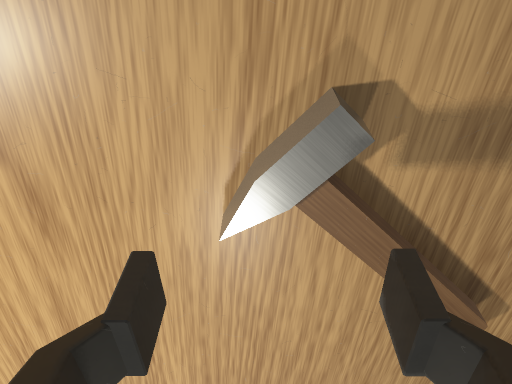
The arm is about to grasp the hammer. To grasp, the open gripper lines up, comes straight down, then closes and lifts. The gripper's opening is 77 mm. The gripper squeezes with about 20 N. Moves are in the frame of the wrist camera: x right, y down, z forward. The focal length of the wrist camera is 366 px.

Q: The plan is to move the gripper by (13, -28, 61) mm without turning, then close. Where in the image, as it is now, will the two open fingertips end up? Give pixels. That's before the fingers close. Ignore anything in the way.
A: (217, 196) and (367, 194)

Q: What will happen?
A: The fingers miss it, and close on air.

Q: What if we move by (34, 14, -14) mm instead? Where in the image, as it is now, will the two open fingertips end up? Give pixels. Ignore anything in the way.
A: (258, 332) and (511, 331)
